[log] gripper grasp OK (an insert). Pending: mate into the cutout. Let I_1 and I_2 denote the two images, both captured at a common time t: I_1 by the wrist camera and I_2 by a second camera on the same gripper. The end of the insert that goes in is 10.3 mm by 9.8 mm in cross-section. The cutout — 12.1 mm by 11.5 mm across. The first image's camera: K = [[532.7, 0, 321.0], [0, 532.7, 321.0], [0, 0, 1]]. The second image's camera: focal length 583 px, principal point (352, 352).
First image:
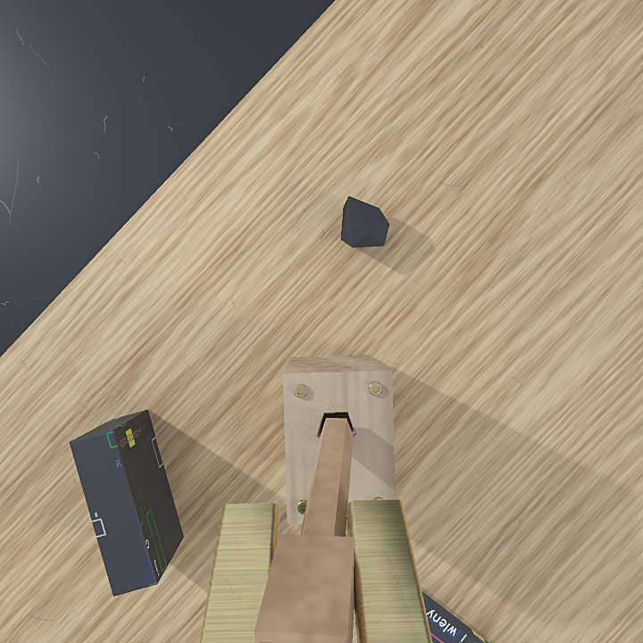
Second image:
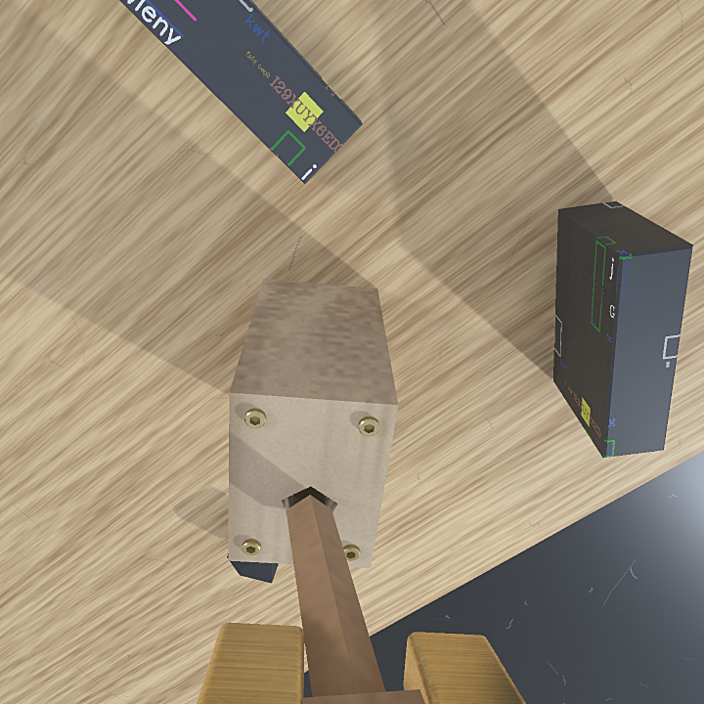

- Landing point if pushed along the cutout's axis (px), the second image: (308, 508)
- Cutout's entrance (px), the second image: (308, 508)
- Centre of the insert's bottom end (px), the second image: (308, 516)
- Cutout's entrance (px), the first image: (336, 429)
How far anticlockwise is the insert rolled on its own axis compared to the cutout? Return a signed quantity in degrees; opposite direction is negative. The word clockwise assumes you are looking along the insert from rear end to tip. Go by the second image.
0
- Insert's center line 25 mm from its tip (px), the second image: (322, 584)
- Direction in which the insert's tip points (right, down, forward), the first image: [0.10, -0.28, 0.95]
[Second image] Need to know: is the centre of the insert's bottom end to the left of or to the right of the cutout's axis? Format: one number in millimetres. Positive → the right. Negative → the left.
0
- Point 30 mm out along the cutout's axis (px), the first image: (342, 453)
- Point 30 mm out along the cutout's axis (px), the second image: (302, 624)
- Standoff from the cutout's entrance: 3 mm
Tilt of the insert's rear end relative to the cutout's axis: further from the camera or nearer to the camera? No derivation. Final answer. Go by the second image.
Nearer
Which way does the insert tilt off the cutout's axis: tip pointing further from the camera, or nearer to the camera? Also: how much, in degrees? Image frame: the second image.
15° further
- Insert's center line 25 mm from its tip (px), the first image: (330, 475)
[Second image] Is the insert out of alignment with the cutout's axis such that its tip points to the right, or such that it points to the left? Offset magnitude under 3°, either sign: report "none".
Left
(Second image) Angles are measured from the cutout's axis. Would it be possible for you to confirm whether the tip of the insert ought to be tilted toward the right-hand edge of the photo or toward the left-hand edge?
It ought to be tilted toward the right-hand edge.
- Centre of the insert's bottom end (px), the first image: (336, 430)
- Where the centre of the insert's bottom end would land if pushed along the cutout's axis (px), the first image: (336, 429)
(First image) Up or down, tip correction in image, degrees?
Down 16°
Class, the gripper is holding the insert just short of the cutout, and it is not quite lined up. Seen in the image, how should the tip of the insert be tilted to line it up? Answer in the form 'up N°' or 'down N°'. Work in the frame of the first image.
down 16°
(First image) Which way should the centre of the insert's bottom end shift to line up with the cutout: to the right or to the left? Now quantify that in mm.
0 mm
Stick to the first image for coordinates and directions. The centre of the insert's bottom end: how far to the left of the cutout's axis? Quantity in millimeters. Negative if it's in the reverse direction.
0
